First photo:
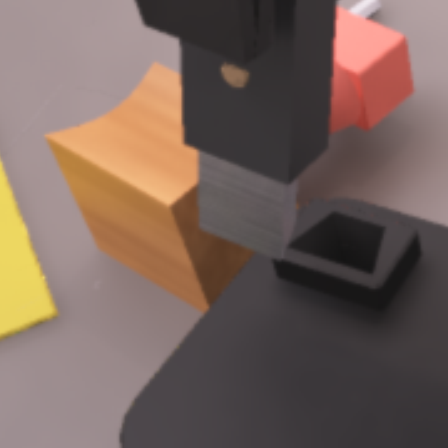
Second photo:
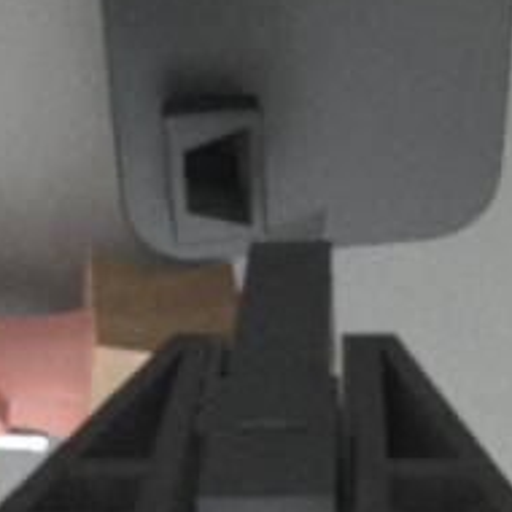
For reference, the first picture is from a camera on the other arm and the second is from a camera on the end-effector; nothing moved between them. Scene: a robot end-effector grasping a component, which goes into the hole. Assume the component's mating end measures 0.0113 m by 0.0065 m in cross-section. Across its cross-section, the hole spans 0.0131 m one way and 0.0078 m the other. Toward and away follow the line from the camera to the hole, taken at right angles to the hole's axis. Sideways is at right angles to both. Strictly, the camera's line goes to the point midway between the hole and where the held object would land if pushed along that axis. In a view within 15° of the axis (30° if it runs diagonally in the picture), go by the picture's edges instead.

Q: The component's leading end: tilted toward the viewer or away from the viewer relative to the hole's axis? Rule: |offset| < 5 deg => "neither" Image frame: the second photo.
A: away

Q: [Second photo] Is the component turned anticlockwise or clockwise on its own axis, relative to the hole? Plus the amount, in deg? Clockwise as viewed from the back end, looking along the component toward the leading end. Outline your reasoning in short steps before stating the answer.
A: Across its leading end, its midline runs from [271, 254] to [325, 253]
Matched to the hole, that would run from [271, 253] to [325, 253]
So it's rolled about 1° anticlockwise
Final answer: anticlockwise, 1 deg

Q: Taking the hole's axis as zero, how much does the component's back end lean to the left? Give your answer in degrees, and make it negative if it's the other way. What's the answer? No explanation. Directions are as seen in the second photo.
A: 9

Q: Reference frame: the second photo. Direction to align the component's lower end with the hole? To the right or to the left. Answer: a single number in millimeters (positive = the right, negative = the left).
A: -6.4

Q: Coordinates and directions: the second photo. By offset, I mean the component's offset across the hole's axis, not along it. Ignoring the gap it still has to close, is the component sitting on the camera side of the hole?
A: No

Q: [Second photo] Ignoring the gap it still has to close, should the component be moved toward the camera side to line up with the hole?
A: Yes
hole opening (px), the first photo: [344, 239]
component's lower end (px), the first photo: [255, 231]
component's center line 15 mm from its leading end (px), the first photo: [257, 133]
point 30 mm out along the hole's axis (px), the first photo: [303, 62]
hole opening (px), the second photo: [218, 180]
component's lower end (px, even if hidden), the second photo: [298, 253]
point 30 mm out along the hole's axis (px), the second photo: [253, 316]
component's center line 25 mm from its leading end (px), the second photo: [289, 351]
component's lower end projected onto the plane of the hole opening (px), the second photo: [288, 223]
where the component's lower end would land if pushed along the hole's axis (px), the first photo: [267, 269]

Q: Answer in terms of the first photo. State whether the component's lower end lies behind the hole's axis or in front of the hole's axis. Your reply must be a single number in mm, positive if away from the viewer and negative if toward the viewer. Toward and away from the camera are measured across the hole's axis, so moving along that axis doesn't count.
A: -1.5

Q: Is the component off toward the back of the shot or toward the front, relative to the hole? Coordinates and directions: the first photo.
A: Toward the front
